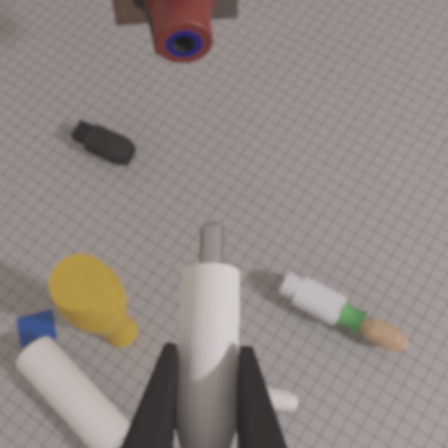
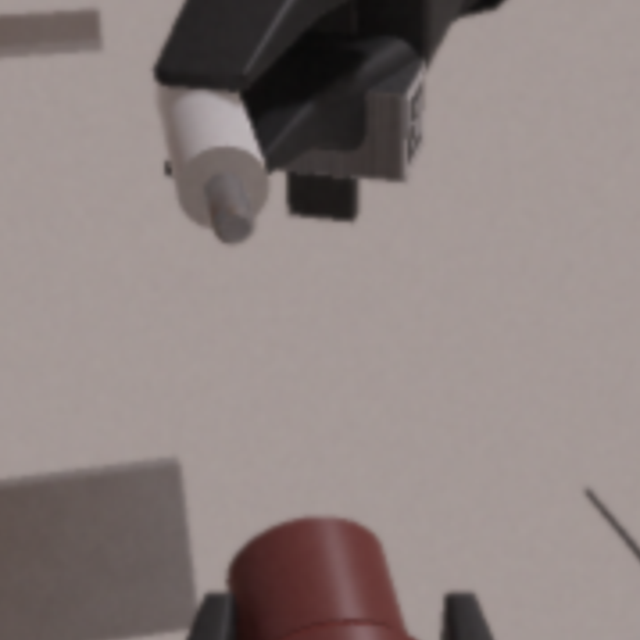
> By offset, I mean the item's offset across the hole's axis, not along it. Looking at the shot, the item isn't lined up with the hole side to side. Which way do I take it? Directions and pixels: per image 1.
Left
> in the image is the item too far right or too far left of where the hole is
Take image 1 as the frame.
too far right
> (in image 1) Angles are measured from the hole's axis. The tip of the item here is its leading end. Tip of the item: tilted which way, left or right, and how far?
7° to the right
